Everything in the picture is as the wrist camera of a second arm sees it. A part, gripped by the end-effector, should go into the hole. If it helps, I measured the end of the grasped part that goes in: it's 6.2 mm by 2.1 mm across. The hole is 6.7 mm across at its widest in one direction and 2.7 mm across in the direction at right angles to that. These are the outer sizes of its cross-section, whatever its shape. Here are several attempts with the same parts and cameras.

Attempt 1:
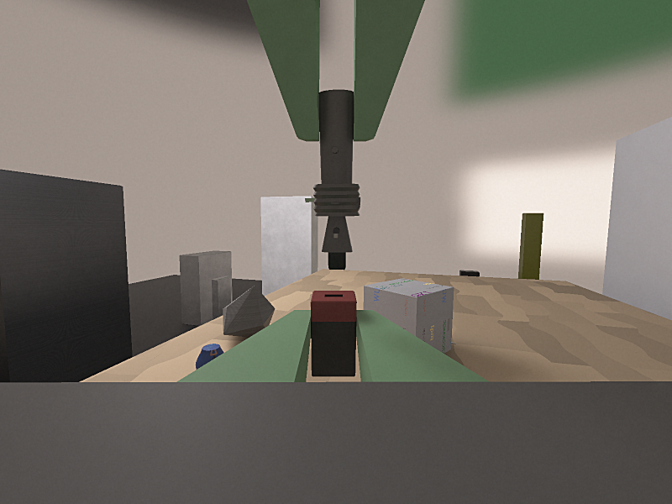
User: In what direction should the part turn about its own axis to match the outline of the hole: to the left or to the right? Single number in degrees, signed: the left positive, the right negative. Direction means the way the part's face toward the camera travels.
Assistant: -7
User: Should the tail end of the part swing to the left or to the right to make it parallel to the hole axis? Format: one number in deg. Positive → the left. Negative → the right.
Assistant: -1
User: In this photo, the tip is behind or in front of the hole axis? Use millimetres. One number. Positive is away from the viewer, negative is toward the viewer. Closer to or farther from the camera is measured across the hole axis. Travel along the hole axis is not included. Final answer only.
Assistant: -1
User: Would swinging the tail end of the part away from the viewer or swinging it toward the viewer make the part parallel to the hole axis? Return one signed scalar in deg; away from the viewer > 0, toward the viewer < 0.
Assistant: 0
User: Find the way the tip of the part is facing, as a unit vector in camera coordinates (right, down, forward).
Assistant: [0.01, 0.98, 0.19]

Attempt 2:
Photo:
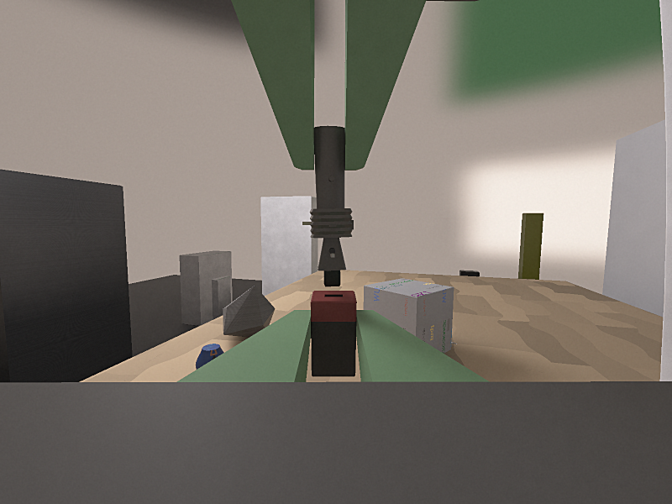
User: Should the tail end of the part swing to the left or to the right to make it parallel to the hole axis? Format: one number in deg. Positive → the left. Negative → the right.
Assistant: -1
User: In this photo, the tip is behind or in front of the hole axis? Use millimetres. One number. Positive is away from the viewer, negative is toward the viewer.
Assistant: +5
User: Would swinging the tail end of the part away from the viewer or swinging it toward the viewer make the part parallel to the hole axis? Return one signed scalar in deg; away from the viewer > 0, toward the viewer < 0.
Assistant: -3
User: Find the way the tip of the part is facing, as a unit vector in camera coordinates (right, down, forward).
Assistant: [0.02, 0.99, 0.14]

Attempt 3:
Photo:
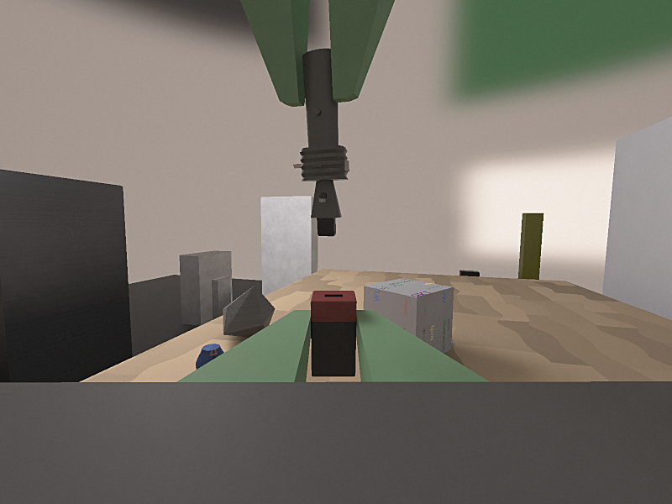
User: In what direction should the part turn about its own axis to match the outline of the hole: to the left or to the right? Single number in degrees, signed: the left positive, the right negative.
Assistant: -18
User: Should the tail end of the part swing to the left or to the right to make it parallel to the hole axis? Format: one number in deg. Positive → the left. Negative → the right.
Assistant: -2
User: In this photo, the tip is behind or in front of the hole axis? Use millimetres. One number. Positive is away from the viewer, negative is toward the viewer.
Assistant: 0
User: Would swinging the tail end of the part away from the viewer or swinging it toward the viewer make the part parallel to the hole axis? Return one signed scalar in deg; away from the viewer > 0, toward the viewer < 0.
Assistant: 0
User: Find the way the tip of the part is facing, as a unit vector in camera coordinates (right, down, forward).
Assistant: [0.03, 0.98, 0.19]

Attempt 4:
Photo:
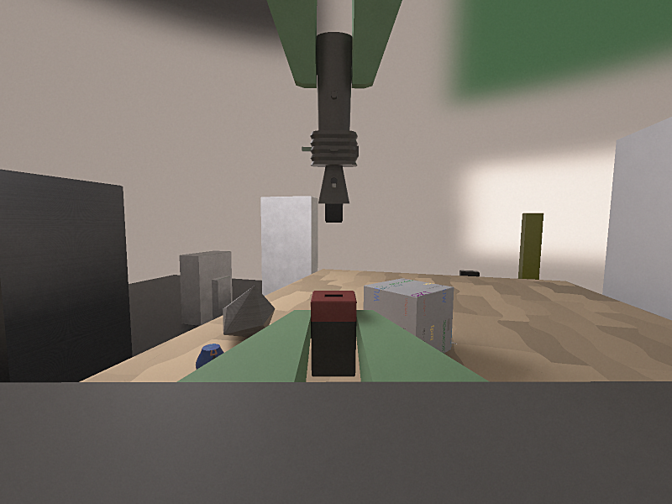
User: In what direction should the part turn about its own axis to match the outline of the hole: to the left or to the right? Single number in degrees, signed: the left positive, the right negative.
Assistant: 0
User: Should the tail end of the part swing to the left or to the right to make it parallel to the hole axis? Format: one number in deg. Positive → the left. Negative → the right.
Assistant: 0
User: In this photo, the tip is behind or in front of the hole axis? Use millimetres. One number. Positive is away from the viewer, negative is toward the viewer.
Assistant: 0
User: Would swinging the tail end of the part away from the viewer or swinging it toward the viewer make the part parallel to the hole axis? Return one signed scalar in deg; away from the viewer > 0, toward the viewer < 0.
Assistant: 0
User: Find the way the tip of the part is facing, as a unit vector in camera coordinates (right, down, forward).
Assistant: [0.00, 0.98, 0.19]

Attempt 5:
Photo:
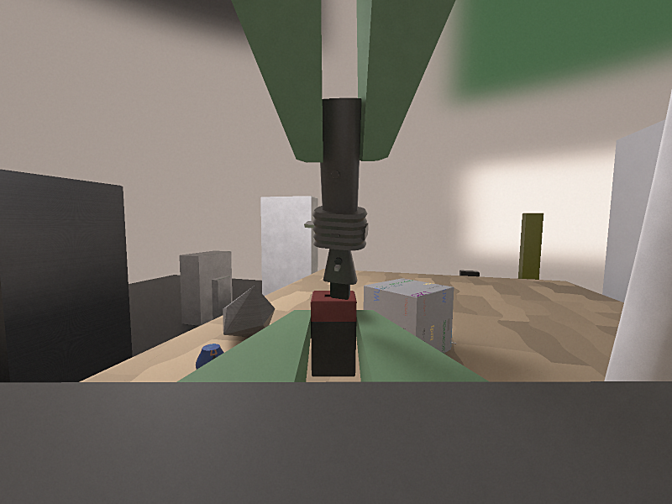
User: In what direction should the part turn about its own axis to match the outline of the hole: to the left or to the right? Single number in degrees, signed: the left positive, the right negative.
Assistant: -15
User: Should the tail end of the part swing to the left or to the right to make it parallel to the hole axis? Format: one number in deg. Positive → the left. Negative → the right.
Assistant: -1
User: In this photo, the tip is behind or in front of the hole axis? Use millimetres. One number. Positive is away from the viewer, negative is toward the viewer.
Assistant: -11
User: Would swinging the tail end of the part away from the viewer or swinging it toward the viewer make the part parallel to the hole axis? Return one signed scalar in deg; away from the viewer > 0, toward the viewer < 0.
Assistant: +12
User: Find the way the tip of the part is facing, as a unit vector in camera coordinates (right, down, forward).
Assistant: [0.01, 0.92, 0.38]

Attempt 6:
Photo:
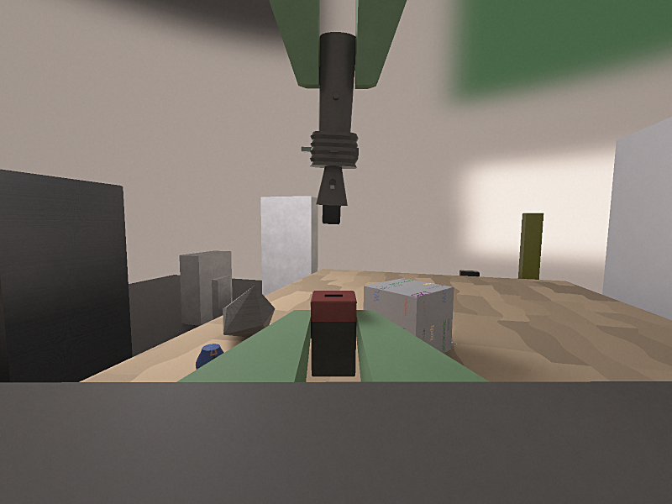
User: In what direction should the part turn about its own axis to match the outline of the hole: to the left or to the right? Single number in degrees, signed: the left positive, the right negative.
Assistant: 0
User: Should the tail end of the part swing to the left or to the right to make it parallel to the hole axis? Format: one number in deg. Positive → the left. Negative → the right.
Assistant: +2
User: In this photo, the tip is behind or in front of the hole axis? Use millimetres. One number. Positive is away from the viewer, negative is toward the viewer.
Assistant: -1
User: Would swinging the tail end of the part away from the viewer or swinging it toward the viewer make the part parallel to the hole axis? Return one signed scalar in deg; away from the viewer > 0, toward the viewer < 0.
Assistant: 0
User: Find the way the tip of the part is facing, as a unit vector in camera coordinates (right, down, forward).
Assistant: [-0.04, 0.98, 0.19]

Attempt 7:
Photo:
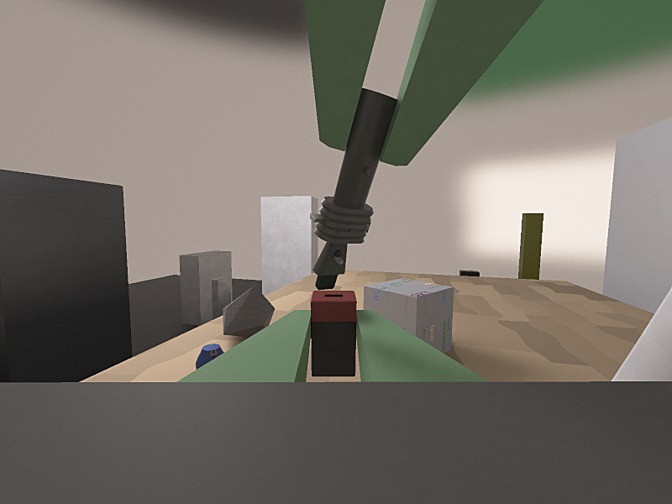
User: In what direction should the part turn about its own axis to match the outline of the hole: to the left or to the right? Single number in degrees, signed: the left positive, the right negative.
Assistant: +32
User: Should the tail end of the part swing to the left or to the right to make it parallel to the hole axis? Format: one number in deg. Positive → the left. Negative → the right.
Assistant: +14
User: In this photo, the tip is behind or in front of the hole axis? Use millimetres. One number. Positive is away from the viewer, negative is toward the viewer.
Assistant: -11
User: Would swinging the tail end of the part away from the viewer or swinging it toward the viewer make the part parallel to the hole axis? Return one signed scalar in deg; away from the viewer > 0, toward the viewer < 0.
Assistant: +15
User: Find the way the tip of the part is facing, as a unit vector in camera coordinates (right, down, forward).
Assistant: [-0.26, 0.87, 0.41]

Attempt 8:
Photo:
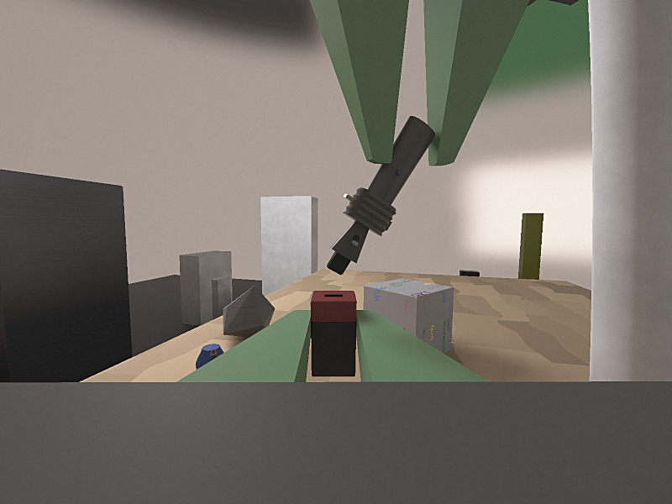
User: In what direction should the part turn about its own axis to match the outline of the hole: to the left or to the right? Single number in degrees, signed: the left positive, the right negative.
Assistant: +15
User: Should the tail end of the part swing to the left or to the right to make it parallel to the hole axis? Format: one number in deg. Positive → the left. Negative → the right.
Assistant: +31
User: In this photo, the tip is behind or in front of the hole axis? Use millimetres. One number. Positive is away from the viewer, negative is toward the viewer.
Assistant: -3
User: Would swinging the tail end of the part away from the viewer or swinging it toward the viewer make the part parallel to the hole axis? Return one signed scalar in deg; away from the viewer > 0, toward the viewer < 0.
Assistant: -6
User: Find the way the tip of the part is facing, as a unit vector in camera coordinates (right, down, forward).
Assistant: [-0.52, 0.85, 0.07]
